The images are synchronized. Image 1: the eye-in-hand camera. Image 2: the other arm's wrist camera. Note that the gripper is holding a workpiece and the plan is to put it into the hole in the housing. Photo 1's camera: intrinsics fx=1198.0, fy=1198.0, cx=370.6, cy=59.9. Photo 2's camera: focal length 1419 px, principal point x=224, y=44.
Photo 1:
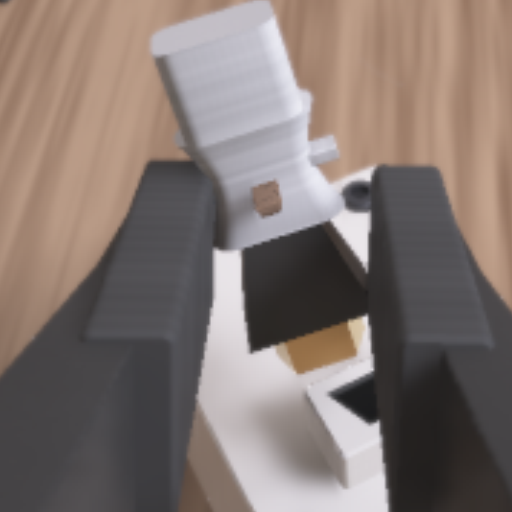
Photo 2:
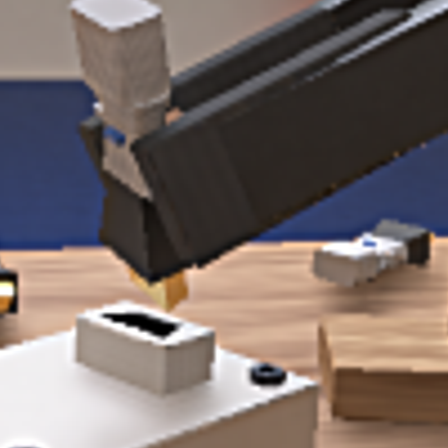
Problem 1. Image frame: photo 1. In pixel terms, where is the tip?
x=325, y=355
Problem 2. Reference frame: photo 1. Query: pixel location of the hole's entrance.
x=389, y=388
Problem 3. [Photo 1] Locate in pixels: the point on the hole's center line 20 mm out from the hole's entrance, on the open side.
x=386, y=283
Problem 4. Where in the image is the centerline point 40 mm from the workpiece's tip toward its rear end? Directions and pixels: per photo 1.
x=221, y=56
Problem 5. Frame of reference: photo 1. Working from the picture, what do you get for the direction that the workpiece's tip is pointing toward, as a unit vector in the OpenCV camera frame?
[0.25, 0.88, 0.41]
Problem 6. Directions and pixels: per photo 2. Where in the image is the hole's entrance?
x=145, y=322
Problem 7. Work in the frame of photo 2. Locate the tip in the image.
x=162, y=291
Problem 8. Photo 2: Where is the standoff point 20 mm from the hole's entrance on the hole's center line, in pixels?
x=151, y=187
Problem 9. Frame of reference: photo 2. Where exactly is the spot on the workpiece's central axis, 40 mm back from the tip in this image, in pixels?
x=118, y=31
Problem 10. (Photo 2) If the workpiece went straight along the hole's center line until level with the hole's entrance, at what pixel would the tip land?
x=159, y=339
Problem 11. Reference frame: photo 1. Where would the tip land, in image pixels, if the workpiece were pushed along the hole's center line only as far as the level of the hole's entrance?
x=328, y=389
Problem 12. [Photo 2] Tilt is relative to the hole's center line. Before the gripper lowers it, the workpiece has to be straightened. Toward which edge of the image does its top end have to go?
Right
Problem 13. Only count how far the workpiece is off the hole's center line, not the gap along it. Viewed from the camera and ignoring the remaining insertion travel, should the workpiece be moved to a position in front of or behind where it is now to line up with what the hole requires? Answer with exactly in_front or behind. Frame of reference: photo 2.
behind
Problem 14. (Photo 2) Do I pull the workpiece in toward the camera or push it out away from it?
Push it out away from the camera, 7 mm.
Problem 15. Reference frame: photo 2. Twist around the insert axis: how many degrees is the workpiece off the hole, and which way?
16°, clockwise
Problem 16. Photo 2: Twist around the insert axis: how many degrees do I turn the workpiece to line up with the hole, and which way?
16°, counterclockwise
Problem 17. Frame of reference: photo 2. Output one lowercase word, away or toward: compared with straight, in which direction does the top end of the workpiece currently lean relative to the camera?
toward
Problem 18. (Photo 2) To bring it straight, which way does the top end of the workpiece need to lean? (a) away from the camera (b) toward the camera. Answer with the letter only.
a
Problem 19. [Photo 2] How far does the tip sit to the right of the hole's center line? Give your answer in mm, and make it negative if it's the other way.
2
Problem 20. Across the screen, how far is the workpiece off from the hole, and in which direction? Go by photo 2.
2 mm to the right
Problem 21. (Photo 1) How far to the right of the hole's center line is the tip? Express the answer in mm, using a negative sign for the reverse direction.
-7
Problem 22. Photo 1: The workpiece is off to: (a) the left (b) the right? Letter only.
a
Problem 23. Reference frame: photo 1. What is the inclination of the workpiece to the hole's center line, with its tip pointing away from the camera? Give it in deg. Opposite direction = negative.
-16
